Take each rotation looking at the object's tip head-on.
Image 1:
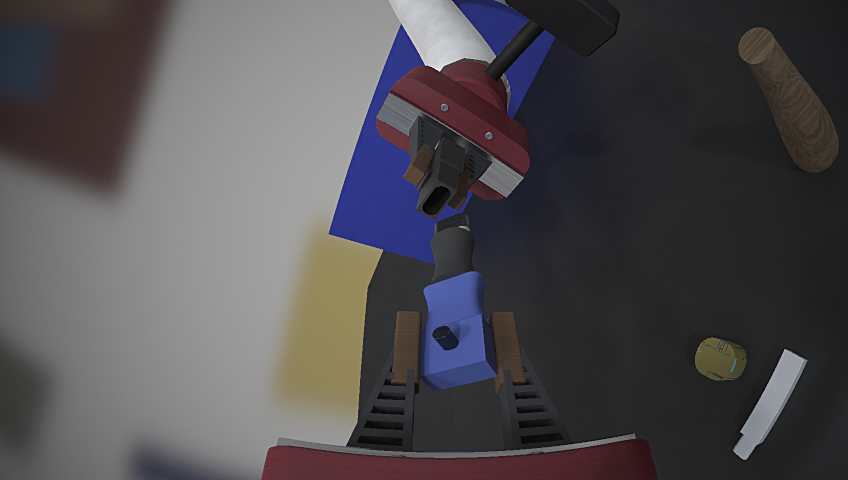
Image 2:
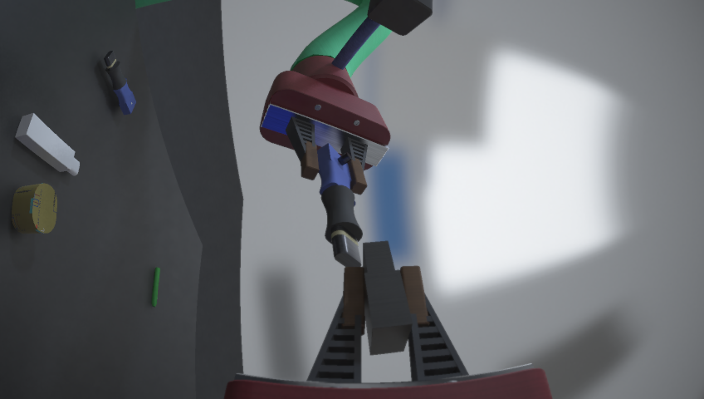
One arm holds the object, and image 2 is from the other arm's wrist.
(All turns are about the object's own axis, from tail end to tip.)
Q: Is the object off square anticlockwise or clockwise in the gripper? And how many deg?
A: clockwise, 27.4°

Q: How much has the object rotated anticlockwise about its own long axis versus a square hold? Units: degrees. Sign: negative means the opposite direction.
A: -27.4
